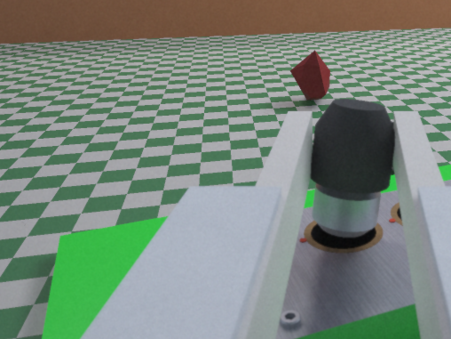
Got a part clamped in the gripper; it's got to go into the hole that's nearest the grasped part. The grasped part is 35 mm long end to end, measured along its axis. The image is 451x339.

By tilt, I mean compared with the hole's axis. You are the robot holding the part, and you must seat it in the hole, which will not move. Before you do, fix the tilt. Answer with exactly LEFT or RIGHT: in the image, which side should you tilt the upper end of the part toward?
LEFT
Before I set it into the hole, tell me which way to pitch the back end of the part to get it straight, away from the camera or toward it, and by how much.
Toward the camera by 5°
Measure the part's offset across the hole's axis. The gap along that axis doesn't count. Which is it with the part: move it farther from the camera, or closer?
Move it farther from the camera, 4 mm.
